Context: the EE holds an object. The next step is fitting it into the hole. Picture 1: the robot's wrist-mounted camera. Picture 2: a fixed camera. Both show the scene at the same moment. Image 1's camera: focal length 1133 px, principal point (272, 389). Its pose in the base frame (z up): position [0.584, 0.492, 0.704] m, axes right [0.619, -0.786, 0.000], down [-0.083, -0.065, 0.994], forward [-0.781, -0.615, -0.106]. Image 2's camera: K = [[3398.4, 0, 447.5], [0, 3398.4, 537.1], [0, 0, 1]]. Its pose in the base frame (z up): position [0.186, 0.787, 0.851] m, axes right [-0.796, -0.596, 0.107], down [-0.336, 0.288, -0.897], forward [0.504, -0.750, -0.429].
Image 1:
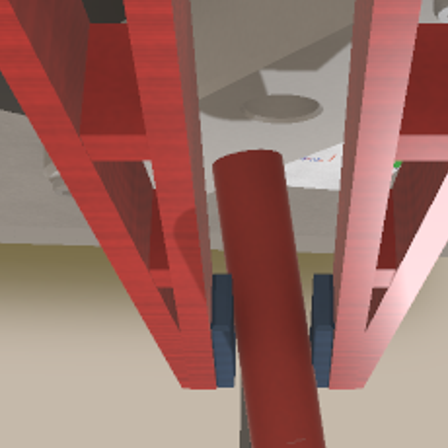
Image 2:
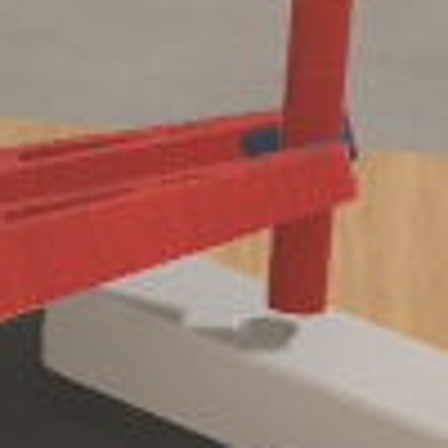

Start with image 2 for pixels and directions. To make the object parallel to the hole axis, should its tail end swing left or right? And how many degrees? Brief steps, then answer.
Tip at (295, 307)
30 mm back along its center line: (312, 109)
If it were straight, that would be at (313, 117)
The difference has a component of 1.4 px left
At about 6.83 px/mm, that's 1.4 / 6.83 = 0.2 mm
Its tail end leans asin(0.2 / 30) = 0° that way
So: 0 degrees
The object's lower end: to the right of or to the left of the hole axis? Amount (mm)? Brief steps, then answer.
Tip at (295, 307), hole at (265, 326)
Gap along the axis ≈ 5.3 mm
Pushed straight in, it lands at (292, 340)
Its miss has a component of 28.4 px right
Scale that way ≈ 6.63 px/mm
Offset = 28.4 / 6.63 = 4.3 mm
So: Right, 4.3 mm
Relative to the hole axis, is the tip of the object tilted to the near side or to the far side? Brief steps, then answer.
Tip at (295, 307)
30 mm back along its center line: (312, 109)
If it were straight, that would be at (313, 117)
The difference has a component of 9.3 px to the far side
At about 2.19 px/mm, that's 9.3 / 2.19 = 4.2 mm
Its tail end leans asin(4.2 / 30) = 8° that way, so its tip points to the near side
So: Near side
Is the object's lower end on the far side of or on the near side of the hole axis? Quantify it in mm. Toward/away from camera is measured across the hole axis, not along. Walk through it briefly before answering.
Image 2: tip at (295, 307), hole at (265, 326)
Image 1: tip at (247, 161), hole at (281, 109)
Let g be the gap along the axis, d the offset away from image 2's camera, and s the offset to the right in image 2
s ≈ 4.3 mm
In image 2 it looks 3.3 mm out along the axis: 0.93 g + 0.38 d = 3.3
In image 1 it looks -4.3 mm across the axis (right is positive): 1.0 d - 0.02 s = -4.3
Solving: g = 5.3 mm, d = -4.2 mm
So: Near side, 4.2 mm
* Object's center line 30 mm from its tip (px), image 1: (281, 395)
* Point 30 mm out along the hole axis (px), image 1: (281, 350)
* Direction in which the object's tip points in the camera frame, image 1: [-0.14, -0.98, 0.11]
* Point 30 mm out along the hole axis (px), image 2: (282, 139)
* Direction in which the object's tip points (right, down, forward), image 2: [-0.10, 0.95, 0.30]
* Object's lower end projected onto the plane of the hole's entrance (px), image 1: (247, 121)
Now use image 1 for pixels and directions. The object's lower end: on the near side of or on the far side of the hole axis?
Far side
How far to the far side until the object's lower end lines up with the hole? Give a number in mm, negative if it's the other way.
-4.3
